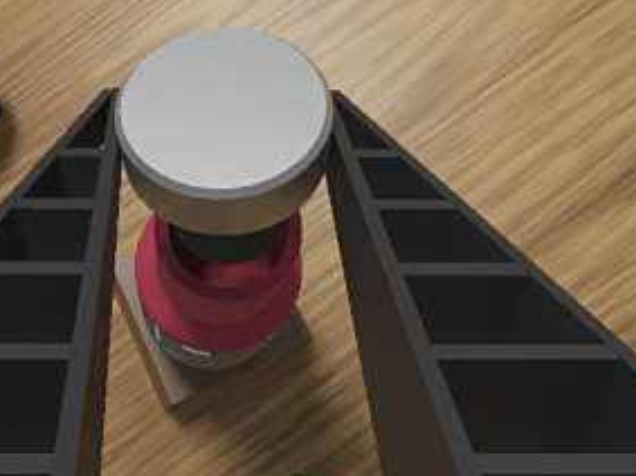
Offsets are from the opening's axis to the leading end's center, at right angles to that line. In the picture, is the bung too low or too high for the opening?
It's too low in the picture.
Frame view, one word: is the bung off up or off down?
down
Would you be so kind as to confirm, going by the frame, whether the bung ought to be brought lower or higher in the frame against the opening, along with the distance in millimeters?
Higher, 1.1 mm
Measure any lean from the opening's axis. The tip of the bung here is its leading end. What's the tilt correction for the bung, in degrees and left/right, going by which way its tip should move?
5° left
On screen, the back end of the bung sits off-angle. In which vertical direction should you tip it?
Down
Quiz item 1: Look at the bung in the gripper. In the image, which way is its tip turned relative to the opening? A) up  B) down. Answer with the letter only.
B
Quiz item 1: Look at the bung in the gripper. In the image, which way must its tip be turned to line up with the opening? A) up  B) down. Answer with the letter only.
A
